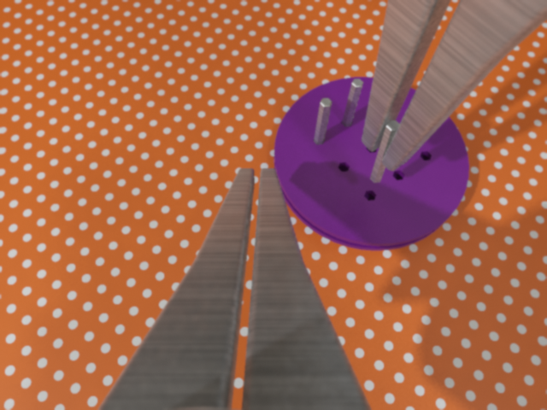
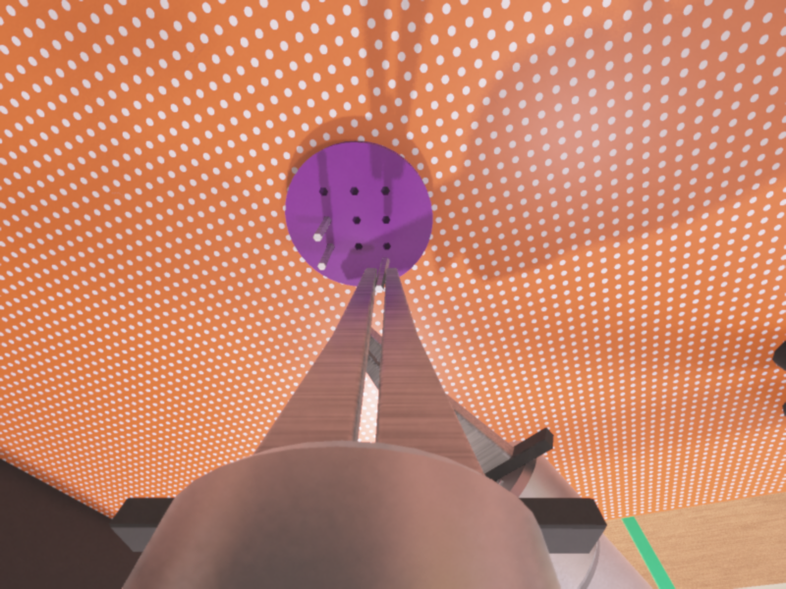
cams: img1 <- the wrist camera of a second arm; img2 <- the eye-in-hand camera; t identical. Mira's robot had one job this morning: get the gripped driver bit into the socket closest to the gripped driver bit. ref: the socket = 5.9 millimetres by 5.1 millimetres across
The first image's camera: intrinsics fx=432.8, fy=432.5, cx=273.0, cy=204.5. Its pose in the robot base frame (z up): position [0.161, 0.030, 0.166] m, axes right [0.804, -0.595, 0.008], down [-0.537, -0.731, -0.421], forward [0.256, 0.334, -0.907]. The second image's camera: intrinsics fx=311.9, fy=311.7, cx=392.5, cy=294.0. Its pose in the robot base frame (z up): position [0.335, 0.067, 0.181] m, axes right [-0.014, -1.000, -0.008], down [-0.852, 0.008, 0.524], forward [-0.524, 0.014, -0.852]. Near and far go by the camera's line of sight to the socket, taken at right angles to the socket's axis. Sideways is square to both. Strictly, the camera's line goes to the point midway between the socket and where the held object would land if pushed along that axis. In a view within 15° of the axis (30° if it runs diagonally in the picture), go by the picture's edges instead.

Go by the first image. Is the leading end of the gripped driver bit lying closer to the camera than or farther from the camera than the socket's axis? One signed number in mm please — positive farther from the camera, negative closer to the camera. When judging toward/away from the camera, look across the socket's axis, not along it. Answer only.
-1
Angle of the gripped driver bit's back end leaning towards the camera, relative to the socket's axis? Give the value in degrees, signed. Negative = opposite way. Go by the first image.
-2
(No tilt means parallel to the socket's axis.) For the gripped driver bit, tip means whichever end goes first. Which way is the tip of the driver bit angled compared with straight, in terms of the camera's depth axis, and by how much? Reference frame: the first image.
Toward the camera, 2°
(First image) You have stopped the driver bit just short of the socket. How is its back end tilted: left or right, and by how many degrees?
Left, 4°
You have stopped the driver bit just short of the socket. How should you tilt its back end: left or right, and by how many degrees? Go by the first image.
Right, 4°
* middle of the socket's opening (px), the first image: (370, 195)
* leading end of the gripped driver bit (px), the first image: (375, 178)
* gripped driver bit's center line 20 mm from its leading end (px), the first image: (384, 151)
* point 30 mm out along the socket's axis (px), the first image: (385, 162)
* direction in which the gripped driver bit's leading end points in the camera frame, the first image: [0.03, 0.47, 0.88]
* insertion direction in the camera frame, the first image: [-0.01, 0.42, 0.91]
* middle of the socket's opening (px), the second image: (386, 246)
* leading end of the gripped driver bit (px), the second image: (385, 260)
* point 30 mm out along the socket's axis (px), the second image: (385, 266)
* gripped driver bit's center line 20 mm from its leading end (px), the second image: (382, 275)
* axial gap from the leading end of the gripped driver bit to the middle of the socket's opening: 18 mm
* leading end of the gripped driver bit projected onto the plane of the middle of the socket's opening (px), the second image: (386, 248)
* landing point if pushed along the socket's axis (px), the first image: (367, 197)
